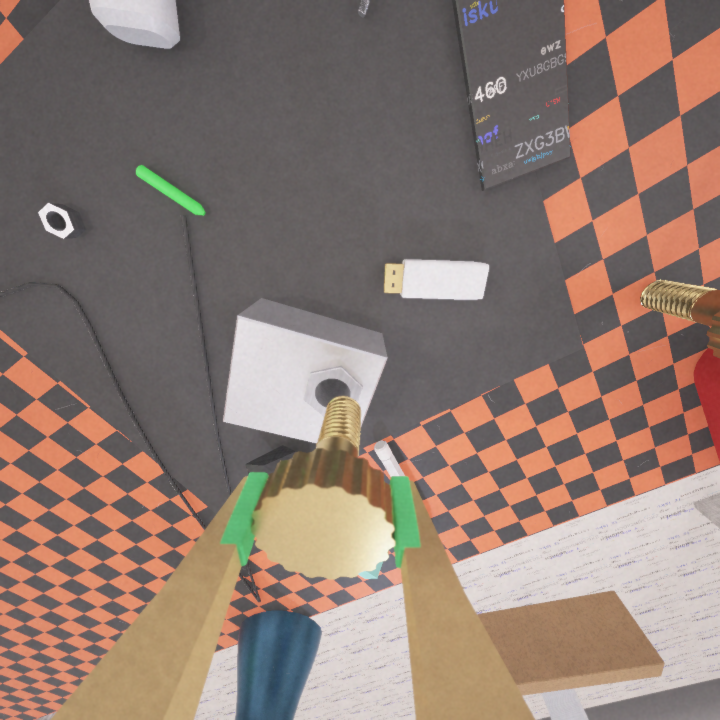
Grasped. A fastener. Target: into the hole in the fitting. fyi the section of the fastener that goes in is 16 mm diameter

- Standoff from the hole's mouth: 11.0 mm
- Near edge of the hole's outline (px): (334, 378)
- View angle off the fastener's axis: 36°
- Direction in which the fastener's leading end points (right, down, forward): [0.04, -0.41, 0.91]
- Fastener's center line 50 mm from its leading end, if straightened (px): (335, 514)
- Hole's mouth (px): (332, 394)
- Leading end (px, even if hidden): (344, 410)
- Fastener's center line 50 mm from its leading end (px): (326, 515)
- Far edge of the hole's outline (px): (331, 408)
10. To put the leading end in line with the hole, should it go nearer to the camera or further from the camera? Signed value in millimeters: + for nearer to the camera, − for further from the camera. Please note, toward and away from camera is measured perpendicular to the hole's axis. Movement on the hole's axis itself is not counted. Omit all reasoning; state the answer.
0.6
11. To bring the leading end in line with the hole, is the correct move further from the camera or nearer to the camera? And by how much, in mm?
Nearer, 0.6 mm
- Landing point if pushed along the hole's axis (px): (345, 396)
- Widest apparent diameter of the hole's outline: 36 px
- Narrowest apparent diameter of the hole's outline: 30 px
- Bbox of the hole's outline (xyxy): [314, 378, 350, 408]
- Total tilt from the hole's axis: 3°
